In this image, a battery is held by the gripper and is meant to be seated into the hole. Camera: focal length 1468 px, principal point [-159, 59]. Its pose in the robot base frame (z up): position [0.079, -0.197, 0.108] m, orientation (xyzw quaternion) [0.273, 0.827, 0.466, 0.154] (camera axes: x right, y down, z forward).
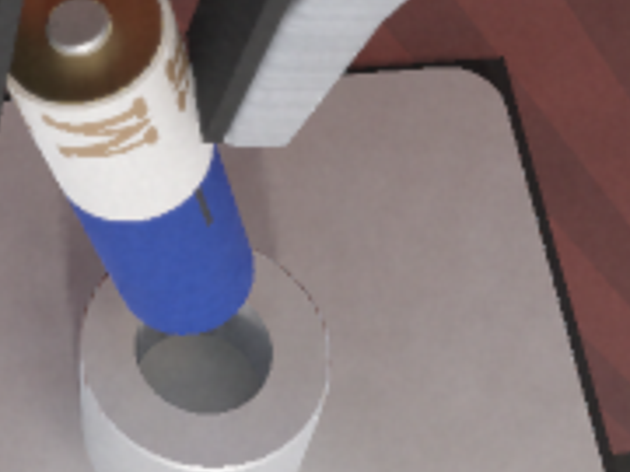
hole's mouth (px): [202, 348]
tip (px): [185, 271]
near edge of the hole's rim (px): [195, 413]
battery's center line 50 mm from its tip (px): [80, 30]
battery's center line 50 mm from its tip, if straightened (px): [211, 16]
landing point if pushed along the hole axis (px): [180, 316]
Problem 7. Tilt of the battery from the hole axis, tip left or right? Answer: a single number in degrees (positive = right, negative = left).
+11.2
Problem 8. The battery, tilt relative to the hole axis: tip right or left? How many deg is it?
right, 11.2°
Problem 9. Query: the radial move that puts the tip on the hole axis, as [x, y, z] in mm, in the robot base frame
[-1.8, 0.9, 3.9]
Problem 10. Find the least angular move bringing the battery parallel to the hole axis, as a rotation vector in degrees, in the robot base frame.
[0, 0, -11]
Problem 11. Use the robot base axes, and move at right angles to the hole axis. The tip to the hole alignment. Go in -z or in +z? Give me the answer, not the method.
+z
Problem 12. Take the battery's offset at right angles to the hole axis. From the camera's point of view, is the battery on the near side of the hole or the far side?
The far side.
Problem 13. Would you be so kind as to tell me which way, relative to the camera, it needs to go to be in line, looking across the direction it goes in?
Toward the camera
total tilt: 11.5°
